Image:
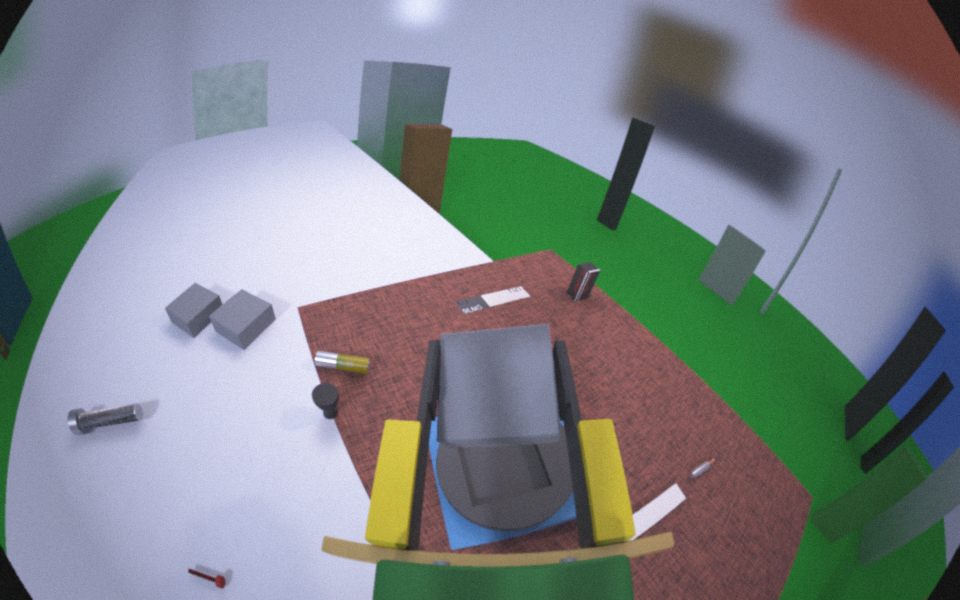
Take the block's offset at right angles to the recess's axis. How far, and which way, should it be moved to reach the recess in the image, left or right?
4.8 mm right
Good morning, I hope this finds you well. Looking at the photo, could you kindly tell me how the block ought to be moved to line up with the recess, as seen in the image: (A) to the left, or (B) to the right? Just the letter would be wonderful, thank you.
B
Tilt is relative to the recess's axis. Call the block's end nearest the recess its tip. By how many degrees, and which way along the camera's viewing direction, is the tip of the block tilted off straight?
17° away from the camera
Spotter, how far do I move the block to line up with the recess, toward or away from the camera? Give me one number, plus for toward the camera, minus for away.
-2.1 mm
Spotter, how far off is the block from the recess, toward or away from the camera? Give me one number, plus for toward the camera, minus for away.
+2.1 mm
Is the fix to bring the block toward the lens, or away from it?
Away from the lens, 2.1 mm.
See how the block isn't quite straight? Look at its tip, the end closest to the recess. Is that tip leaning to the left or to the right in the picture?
Right
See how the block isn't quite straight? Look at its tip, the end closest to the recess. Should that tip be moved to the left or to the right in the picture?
Left
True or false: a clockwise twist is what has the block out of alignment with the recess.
True
